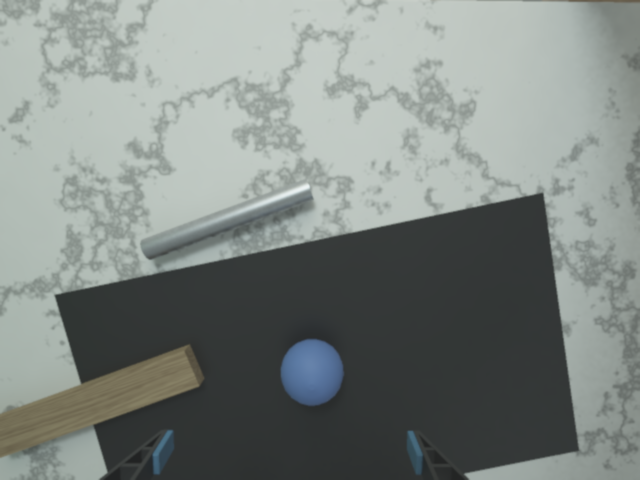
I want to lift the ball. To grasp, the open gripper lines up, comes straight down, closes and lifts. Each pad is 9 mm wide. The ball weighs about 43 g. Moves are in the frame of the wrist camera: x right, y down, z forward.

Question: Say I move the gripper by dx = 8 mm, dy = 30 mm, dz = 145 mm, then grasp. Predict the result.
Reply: It's held firmly, and lifts cleanly.
